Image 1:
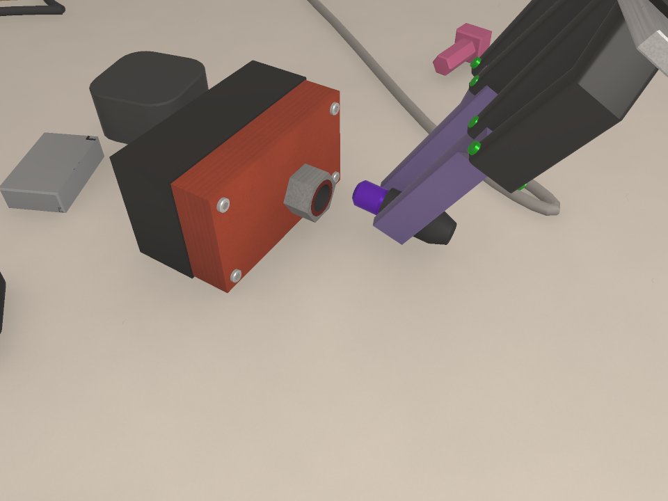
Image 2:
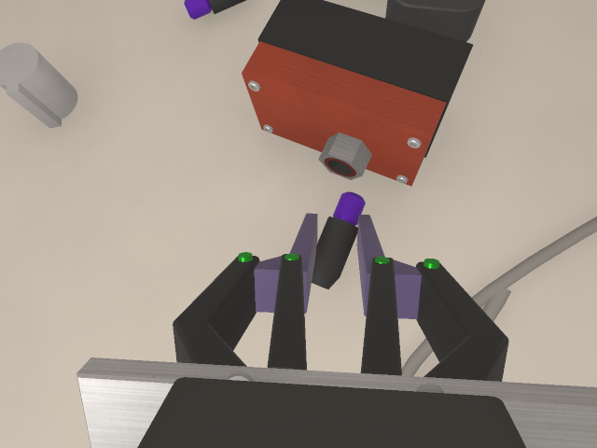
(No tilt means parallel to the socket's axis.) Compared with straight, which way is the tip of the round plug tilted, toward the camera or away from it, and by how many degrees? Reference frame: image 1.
Toward the camera, 5°

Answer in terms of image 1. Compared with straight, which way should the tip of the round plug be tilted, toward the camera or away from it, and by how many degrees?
Away from the camera, 5°

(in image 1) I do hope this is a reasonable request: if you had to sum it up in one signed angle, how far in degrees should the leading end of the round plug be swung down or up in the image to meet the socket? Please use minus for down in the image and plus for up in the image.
-3°

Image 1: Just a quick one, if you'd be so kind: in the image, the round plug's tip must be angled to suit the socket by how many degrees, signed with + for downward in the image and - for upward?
+3°

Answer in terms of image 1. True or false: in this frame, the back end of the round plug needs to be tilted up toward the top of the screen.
True

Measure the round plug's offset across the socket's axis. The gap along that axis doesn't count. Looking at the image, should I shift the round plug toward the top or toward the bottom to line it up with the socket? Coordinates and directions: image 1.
Shift it toward the bottom of the image.

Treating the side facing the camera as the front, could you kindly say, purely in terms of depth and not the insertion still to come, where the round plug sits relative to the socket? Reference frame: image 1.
Behind it
